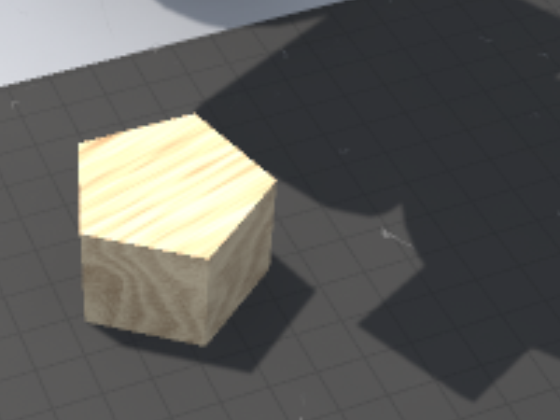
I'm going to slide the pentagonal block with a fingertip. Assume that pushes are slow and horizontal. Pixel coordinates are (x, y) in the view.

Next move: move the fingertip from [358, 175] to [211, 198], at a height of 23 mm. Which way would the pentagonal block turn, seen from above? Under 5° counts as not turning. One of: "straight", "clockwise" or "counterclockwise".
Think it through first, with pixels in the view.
In the view, it goes mostly left.
The center of mass is at [167, 229]. Projected to the push's height, it's at [167, 208].
The push's line passes through the center of mass.
Pushing left, through the center of mass, slides it with almost no turn.
Answer: straight
